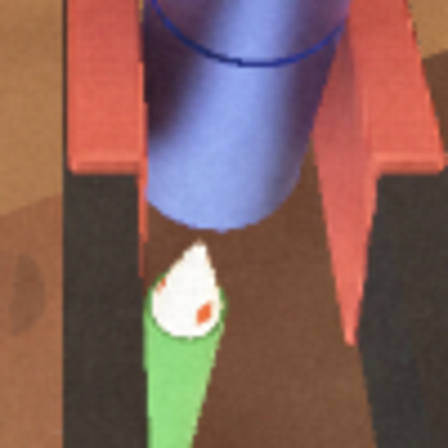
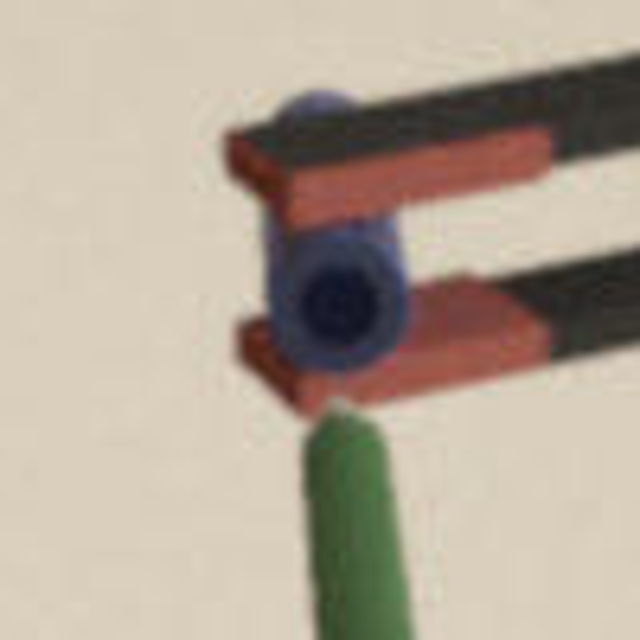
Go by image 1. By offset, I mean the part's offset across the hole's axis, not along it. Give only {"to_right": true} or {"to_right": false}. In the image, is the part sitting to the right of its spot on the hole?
{"to_right": true}

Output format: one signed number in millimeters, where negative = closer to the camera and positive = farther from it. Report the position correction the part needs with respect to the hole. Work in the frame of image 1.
-1.3

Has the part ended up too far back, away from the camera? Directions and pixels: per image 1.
Yes

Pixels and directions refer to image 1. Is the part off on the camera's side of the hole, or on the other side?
the other side
